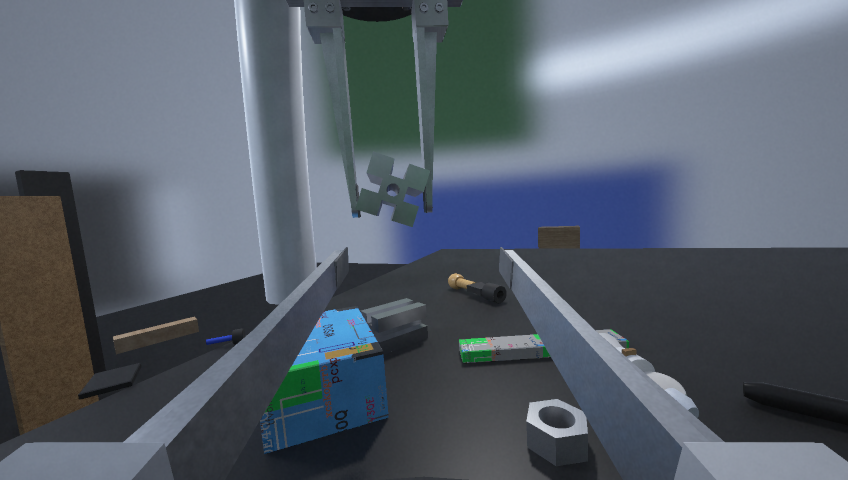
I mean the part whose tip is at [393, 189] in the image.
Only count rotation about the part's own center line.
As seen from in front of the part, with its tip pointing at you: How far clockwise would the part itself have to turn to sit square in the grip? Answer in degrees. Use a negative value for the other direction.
-22
